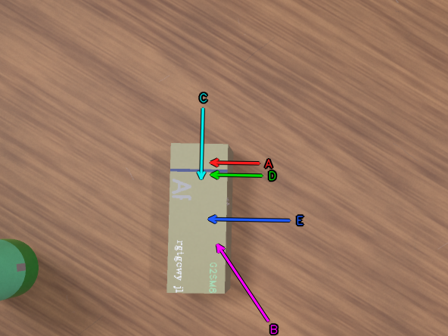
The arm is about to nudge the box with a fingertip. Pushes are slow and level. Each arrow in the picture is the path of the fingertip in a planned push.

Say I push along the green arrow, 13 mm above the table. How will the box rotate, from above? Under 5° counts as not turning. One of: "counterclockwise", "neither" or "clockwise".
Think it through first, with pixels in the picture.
The push goes from (261, 175) to (211, 174).
In the picture, it goes mostly left.
The center of mass is at (201, 218).
The push's line passes above the center of mass.
Pushing left, above the center of mass, turns it counterclockwise.
Answer: counterclockwise
